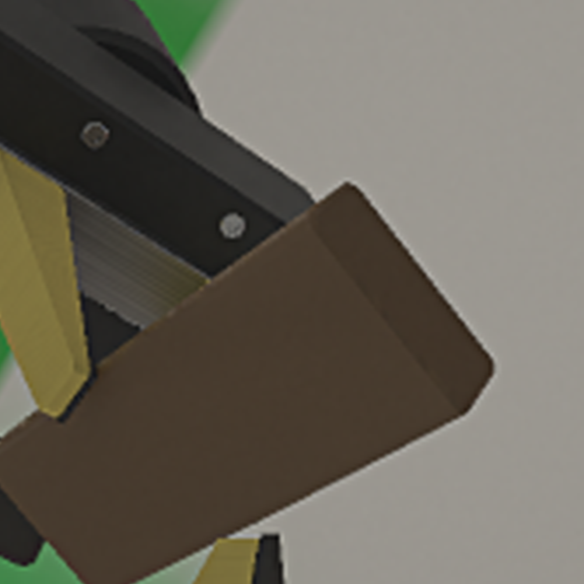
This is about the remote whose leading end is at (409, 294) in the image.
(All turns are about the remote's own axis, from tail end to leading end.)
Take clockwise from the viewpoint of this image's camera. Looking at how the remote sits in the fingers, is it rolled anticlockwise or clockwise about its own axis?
clockwise

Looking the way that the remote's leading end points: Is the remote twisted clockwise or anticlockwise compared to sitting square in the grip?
anticlockwise

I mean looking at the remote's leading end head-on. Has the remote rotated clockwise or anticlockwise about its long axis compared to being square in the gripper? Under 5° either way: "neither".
clockwise
